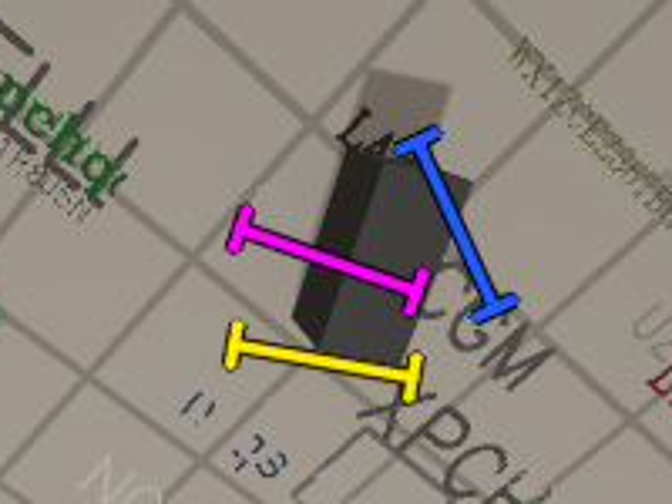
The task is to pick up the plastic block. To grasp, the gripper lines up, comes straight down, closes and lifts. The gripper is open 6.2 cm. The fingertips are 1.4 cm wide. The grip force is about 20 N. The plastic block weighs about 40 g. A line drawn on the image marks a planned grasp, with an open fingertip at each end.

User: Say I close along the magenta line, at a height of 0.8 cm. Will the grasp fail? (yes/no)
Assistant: no
